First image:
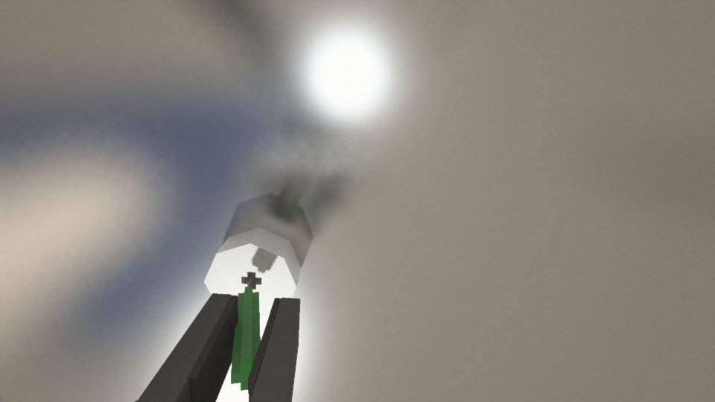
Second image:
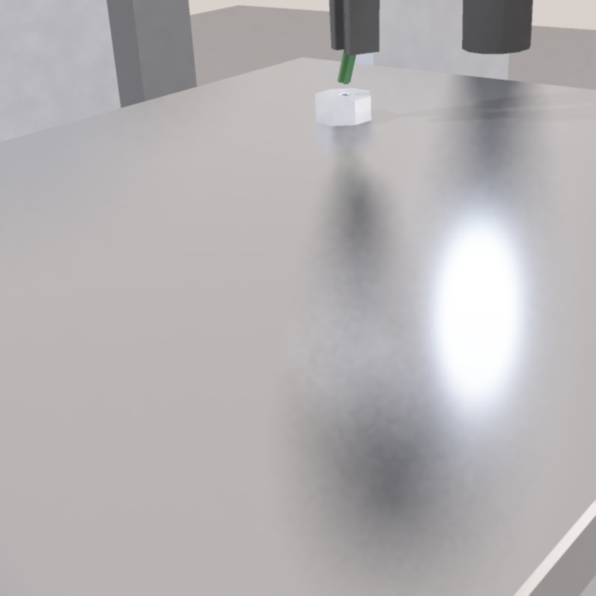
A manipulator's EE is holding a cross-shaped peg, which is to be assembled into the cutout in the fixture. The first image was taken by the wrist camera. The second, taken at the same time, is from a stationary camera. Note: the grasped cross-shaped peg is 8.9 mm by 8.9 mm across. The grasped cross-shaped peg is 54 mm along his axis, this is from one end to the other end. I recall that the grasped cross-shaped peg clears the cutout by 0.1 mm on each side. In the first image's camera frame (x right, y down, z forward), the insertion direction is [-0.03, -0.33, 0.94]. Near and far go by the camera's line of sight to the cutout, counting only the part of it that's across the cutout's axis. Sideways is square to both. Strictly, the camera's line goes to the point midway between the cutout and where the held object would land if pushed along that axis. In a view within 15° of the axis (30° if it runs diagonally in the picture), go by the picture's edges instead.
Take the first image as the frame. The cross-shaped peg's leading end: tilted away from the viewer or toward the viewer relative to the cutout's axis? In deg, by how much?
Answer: away, 13°
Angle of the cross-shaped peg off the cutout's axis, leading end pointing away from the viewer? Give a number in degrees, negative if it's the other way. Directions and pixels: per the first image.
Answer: 13
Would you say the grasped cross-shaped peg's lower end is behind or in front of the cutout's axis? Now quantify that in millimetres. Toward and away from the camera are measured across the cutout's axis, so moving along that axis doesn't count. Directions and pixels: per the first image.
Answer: behind, 1 mm
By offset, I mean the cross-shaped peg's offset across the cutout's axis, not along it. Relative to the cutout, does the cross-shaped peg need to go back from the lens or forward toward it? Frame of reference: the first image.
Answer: Forward toward the lens, 1 mm.
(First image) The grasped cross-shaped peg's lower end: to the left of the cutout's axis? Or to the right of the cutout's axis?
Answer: right
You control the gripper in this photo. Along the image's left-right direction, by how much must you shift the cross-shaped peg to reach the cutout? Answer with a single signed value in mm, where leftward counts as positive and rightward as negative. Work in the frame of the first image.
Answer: +2 mm
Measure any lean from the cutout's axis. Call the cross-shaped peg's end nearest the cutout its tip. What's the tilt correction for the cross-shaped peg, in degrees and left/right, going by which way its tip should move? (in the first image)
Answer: 10° right
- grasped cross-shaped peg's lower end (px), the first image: (248, 295)
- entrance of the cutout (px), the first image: (251, 280)
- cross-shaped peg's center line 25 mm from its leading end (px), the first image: (247, 326)
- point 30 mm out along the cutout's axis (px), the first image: (231, 322)
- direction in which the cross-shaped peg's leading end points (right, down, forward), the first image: [-0.28, -0.21, 0.94]
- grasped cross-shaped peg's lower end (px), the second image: (343, 81)
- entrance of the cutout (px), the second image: (345, 94)
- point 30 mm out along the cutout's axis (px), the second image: (344, 52)
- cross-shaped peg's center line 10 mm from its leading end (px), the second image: (346, 68)
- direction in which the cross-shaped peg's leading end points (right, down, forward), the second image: [-0.17, 0.81, 0.57]
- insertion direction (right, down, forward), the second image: [0.05, 0.90, 0.42]
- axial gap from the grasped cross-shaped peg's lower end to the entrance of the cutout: 10 mm
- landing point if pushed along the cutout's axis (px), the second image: (344, 95)
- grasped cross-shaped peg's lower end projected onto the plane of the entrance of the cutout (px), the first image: (254, 283)
